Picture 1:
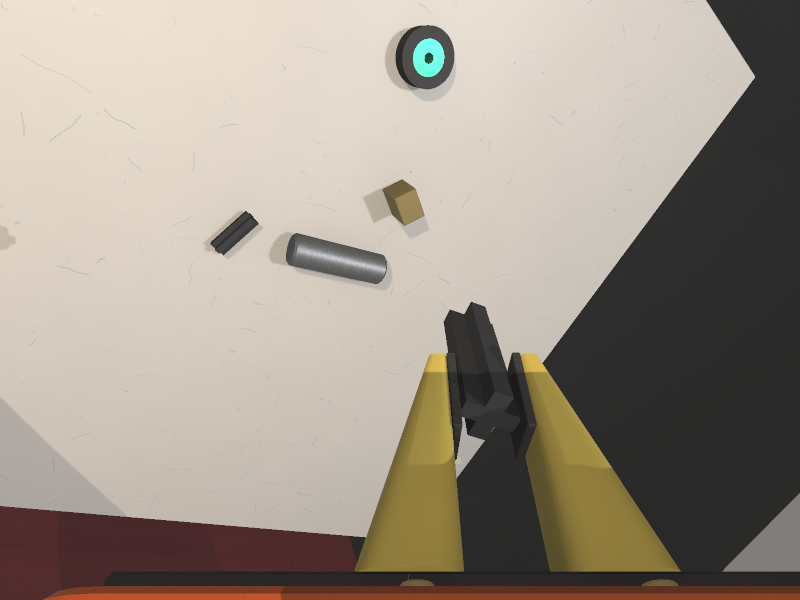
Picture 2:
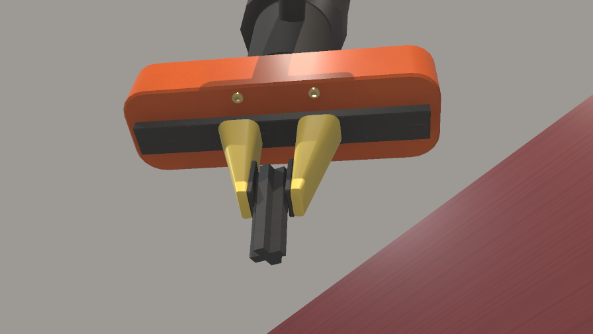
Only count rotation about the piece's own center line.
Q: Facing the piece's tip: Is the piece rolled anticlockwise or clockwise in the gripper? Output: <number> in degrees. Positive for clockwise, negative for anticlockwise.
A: -21
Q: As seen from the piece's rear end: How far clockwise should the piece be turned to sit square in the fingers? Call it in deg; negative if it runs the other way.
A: -21
